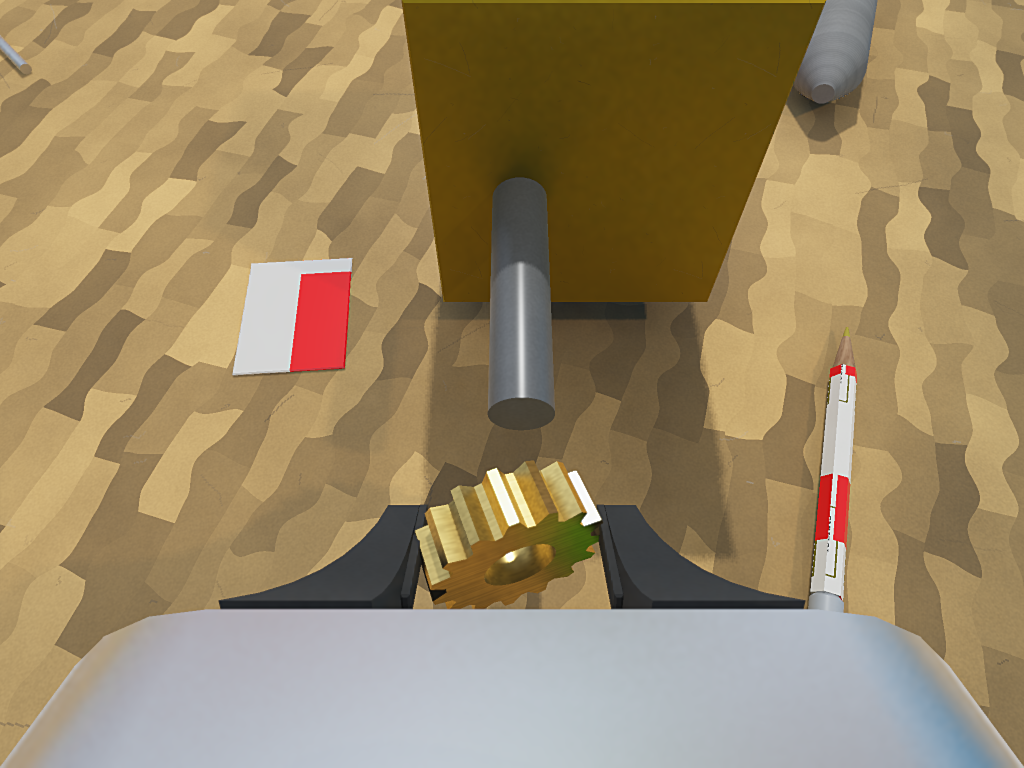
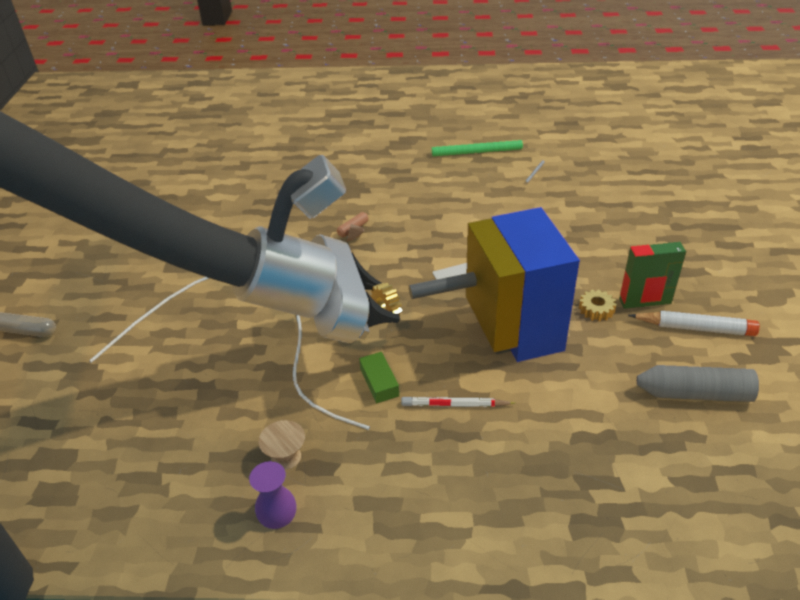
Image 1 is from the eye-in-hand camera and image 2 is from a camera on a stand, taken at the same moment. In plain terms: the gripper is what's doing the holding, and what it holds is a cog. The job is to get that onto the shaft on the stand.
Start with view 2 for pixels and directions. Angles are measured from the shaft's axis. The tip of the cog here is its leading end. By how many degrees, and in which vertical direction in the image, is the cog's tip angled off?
8.5° up
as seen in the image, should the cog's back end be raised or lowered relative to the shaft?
it should be raised.
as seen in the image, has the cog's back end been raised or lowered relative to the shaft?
it's been lowered.
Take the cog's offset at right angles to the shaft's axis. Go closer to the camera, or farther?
Closer.
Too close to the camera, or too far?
Too far.
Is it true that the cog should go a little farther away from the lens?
No
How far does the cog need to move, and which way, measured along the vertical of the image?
3.6 mm toward the top
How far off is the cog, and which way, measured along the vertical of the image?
3.6 mm toward the bottom
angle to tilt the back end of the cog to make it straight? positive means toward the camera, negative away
-20.2°
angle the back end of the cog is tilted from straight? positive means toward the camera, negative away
+20.2°
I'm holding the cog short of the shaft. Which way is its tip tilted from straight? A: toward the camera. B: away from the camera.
B
